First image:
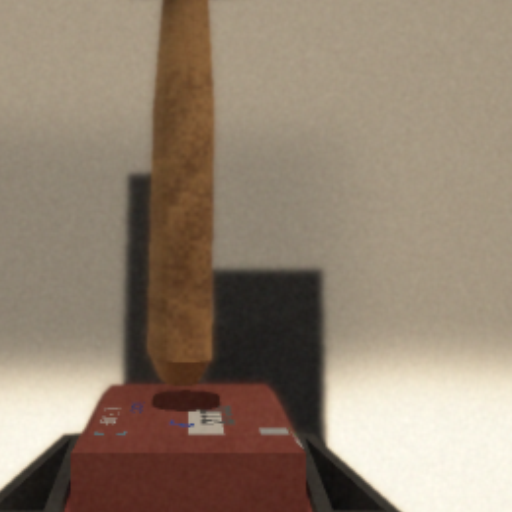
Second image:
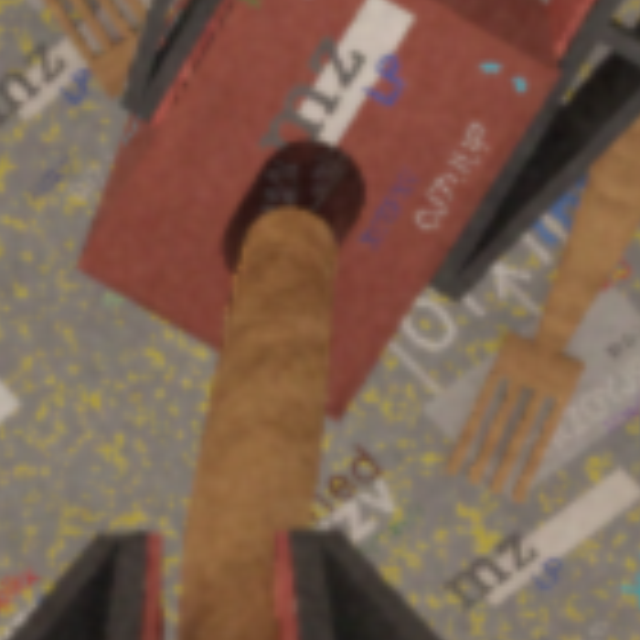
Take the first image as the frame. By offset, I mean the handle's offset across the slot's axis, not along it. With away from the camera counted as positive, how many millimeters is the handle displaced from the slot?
3.8 mm
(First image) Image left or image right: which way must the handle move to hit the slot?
Image right
